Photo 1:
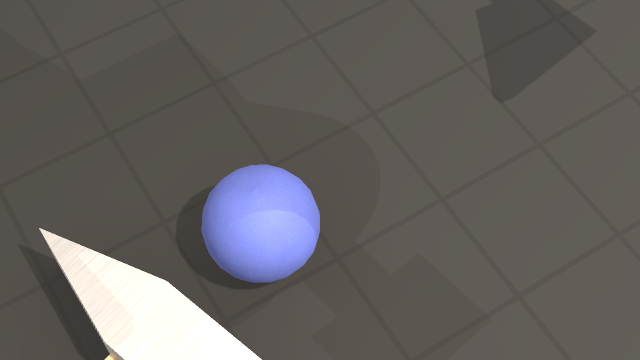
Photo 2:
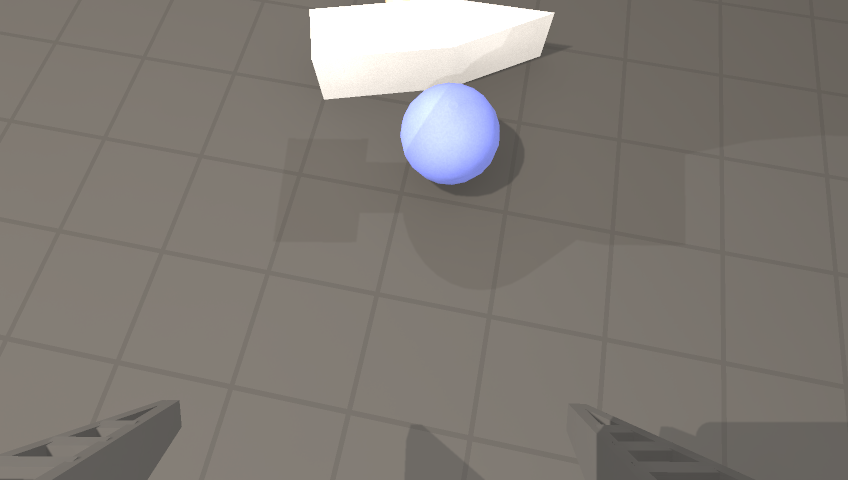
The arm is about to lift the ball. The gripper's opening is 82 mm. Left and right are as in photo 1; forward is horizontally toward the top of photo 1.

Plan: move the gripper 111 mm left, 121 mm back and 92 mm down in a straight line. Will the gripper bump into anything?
Yes
